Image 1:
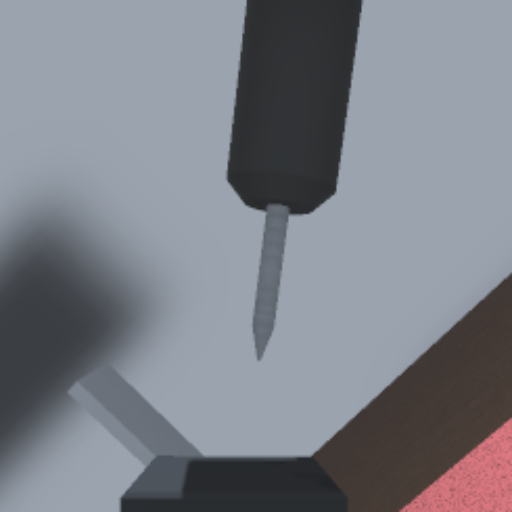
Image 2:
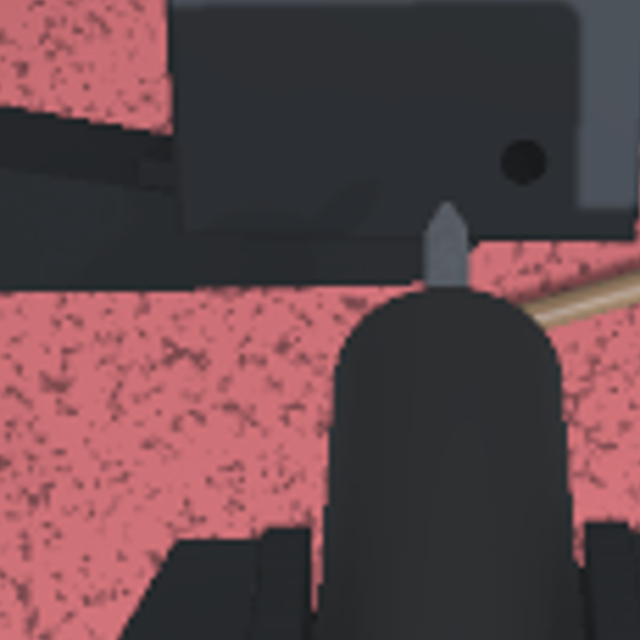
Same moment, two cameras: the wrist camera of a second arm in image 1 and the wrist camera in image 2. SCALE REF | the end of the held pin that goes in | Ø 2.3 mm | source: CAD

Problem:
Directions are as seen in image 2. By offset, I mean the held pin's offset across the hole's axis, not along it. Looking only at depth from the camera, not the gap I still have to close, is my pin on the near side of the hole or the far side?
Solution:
It's on the near side.

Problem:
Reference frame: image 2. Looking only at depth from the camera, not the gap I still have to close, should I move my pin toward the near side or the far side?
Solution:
Toward the far side.

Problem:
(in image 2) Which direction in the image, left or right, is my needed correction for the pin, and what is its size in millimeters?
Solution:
Right, 4.5 mm

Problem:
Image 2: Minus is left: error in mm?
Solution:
-4.5 mm

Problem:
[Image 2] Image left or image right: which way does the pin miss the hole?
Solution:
Image left

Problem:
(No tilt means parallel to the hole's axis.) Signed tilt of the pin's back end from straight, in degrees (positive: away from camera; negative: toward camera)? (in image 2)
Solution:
+7°

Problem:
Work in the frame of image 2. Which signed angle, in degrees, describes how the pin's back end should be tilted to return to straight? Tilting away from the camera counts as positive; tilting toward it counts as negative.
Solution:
-7°

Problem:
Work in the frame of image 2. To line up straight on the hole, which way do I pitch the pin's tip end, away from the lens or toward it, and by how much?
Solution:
Away from the lens, 7°
